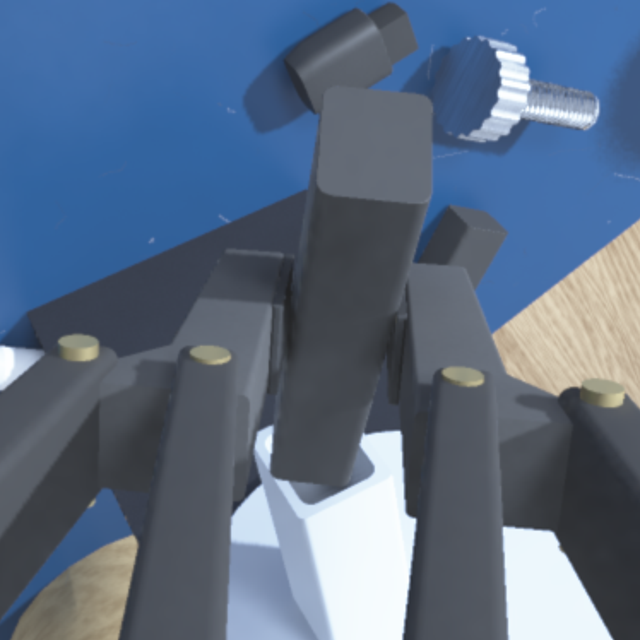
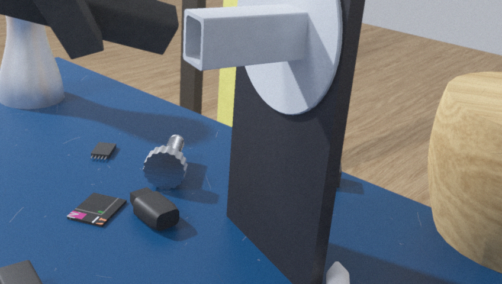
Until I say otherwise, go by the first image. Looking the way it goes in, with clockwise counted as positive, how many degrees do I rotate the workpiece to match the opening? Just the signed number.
-30
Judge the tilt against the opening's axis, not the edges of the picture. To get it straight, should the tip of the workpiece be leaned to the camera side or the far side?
Lean it 14° to the camera side.
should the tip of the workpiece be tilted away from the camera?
no
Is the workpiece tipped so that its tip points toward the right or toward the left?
Its tip points toward the left.
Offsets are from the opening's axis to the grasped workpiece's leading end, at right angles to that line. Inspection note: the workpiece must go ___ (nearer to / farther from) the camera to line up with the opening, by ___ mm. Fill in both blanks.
Farther from, 5.8 mm
